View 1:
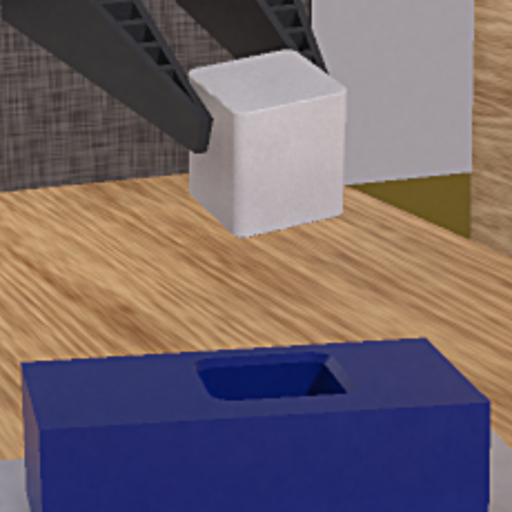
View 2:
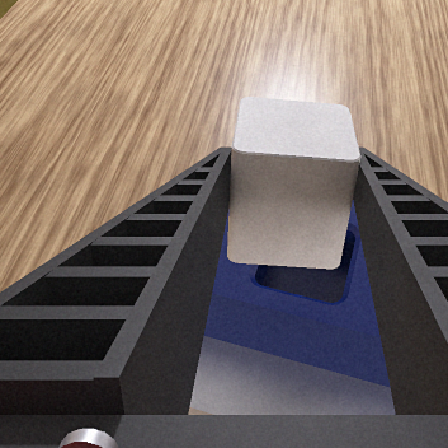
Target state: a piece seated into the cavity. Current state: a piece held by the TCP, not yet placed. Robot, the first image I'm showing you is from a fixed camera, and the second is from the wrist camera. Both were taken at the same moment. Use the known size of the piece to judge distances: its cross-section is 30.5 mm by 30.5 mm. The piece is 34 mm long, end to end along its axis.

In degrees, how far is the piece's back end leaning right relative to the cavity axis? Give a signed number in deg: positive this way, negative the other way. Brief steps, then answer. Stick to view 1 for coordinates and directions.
Leading end at (264, 202)
30 mm back along its center line: (265, 95)
If it were straight, that would be at (263, 86)
The difference has a component of 2.3 px right
At about 4.05 px/mm, that's 2.3 / 4.05 = 0.6 mm
Its back end leans asin(0.6 / 30) = 1° that way, so its leading end points left
Final answer: 1
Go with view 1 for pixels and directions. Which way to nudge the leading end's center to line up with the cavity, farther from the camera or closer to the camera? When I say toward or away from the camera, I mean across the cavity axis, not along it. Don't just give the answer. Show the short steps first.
View 1: leading end at (264, 202), cavity at (272, 375)
View 2: leading end at (284, 229), cavity at (306, 253)
Let g be the gap along the axis, d the offset away from view 1's camera, and s the offset to the right in view 1
s ≈ -1.6 mm
In view 1 it looks 44.3 mm out along the axis: 0.95 g + 0.3 d = 44.3
In view 2 it looks 6.4 mm out along the axis: 0.56 g - 0.76 d + 0.33 s = 6.4
Solving: g = 40.2 mm, d = 20.5 mm
Final answer: Closer
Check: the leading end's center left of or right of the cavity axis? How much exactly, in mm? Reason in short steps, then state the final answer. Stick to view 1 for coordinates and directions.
Leading end at (264, 202), cavity at (272, 375)
Gap along the axis ≈ 40.0 mm
Pushed straight in, it lands at (266, 352)
Its miss has a component of 6.3 px left
Scale that way ≈ 3.96 px/mm
Offset = 6.3 / 3.96 = 1.6 mm
Final answer: 1.6 mm left
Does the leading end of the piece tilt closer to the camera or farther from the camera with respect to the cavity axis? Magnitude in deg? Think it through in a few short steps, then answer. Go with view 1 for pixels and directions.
If it were straight, the piece would be seen about 78° from end-on
It's seen about 63° from end-on
Its back end leans 78 - 63 = 15° closer to the camera, so its leading end points farther from the camera
Final answer: 15 degrees farther
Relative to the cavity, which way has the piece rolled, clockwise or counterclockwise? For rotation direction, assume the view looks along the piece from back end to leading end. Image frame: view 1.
Counterclockwise
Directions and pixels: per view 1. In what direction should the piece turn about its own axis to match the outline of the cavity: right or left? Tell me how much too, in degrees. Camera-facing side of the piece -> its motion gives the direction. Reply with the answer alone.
16 degrees left
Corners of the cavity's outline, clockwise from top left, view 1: (198, 361), (322, 353), (352, 390), (220, 399)
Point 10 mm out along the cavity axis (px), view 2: (307, 237)
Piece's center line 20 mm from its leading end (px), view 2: (290, 172)
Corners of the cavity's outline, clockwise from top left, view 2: (277, 211), (357, 228), (340, 302), (251, 280)
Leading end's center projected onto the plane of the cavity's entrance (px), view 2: (285, 300)
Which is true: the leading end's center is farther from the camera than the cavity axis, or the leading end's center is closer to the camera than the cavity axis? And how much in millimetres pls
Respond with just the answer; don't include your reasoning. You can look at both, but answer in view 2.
19.2 mm closer
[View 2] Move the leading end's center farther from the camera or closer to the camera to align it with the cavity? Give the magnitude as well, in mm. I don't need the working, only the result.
19.2 mm farther
